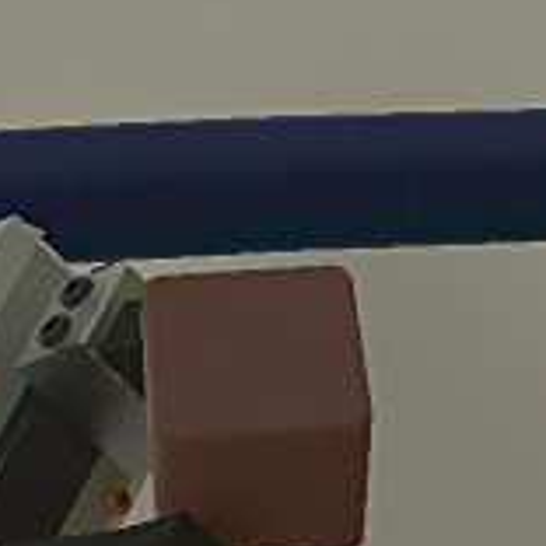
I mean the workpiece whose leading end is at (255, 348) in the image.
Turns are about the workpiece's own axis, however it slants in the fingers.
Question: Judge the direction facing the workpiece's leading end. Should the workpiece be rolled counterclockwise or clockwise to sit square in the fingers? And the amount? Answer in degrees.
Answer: 27° clockwise

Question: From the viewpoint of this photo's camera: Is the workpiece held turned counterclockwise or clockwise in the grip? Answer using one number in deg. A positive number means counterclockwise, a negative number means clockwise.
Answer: 27

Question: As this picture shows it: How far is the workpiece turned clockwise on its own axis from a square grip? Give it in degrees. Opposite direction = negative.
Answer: -27

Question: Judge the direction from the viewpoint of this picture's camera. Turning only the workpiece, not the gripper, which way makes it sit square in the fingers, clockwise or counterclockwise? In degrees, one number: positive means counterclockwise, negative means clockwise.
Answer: -27
